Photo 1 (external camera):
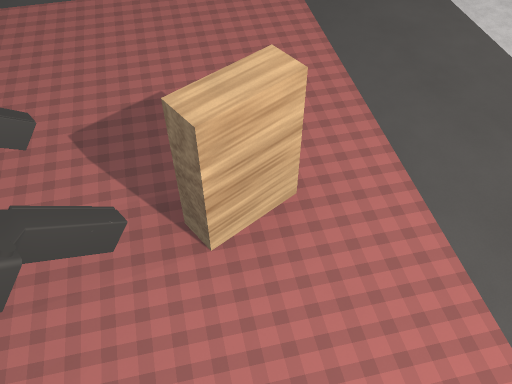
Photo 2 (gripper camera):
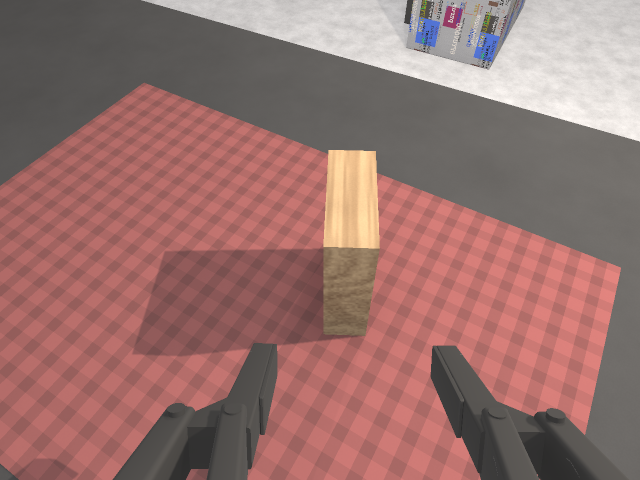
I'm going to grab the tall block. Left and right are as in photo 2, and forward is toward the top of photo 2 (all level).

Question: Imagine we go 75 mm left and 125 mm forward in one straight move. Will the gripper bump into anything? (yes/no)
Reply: yes
